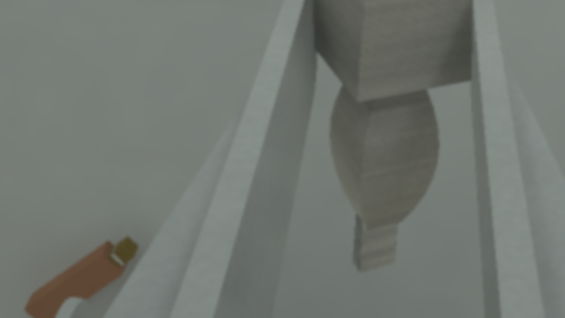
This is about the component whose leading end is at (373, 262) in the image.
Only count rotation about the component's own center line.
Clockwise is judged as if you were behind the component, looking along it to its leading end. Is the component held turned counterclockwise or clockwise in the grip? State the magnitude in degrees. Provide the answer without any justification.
counterclockwise, 27 degrees

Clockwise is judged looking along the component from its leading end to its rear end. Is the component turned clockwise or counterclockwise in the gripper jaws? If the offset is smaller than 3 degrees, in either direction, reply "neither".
clockwise
